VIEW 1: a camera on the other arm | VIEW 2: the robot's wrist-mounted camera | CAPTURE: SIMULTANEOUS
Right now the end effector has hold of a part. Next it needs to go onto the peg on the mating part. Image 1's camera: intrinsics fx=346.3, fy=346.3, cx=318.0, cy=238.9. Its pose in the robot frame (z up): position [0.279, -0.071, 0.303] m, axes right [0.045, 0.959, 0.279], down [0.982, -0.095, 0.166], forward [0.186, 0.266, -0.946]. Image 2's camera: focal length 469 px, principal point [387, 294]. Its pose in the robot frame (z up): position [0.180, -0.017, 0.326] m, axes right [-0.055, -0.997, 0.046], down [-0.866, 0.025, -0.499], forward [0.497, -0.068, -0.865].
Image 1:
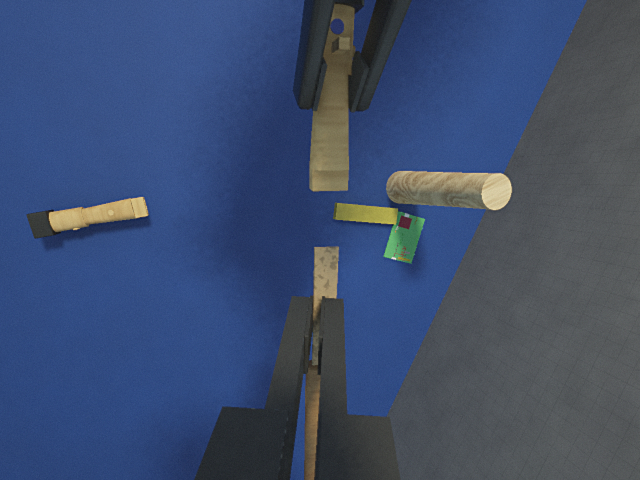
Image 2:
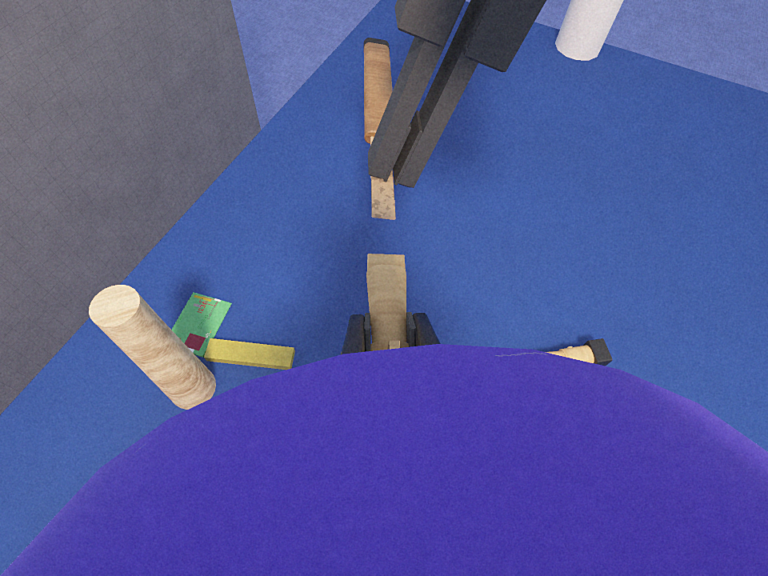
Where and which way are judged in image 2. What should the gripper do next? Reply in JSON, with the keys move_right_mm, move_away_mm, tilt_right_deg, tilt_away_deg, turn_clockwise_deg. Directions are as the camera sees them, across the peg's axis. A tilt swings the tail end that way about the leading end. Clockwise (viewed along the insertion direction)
{"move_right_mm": 0.0, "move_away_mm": -0.1, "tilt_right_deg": 0, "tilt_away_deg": 0, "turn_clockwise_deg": 5}

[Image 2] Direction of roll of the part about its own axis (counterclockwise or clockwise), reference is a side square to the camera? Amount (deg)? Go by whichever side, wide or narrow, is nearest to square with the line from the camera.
7° clockwise
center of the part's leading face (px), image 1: [328, 189]
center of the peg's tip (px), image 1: [326, 247]
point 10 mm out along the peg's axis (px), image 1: [327, 224]
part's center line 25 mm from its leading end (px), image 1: [330, 123]
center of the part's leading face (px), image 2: [385, 258]
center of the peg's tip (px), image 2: [383, 217]
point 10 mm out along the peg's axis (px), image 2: [384, 233]
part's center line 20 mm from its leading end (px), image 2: [387, 298]
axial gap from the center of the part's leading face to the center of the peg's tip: 24 mm
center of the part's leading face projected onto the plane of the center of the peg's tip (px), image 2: [383, 217]
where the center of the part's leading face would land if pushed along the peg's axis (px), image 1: [326, 247]
